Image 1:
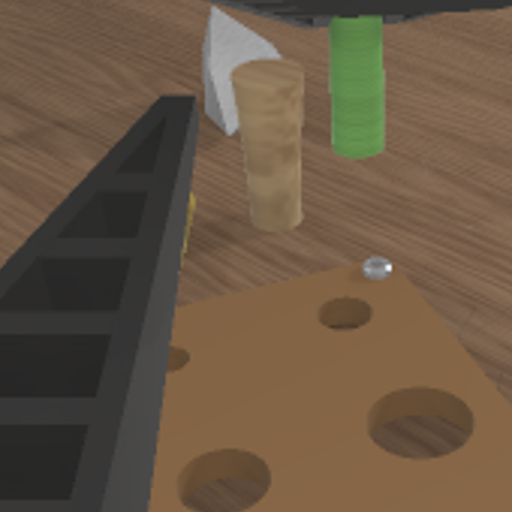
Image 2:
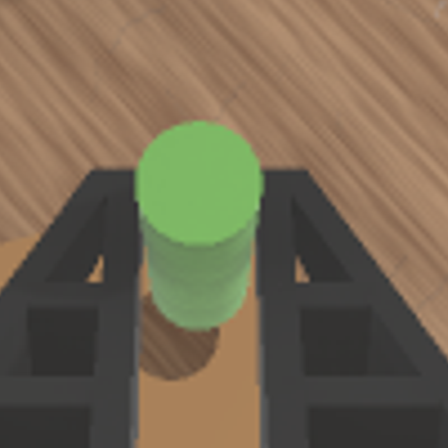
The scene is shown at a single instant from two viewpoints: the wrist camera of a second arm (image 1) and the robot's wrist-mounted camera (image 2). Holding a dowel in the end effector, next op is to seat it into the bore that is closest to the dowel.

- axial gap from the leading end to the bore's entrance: 42.8 mm
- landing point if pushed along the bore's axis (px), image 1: (362, 312)
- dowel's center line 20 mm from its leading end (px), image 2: (198, 246)
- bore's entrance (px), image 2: (171, 333)

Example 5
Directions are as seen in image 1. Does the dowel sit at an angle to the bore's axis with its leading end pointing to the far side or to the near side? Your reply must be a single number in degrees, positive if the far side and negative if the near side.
-0.4
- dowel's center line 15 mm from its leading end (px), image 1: (356, 81)
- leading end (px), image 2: (198, 281)
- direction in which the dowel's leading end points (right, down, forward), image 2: [0.00, 0.22, 0.98]
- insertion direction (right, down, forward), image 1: [0.01, 0.89, 0.45]
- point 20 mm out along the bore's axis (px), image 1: (342, 238)

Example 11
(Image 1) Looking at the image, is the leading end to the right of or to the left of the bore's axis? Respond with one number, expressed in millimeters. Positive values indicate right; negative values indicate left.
4.1
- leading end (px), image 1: (358, 146)
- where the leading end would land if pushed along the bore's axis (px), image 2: (201, 334)
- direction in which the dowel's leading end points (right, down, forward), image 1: [0.00, 0.90, 0.44]
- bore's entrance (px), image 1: (344, 313)
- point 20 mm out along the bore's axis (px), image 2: (167, 310)
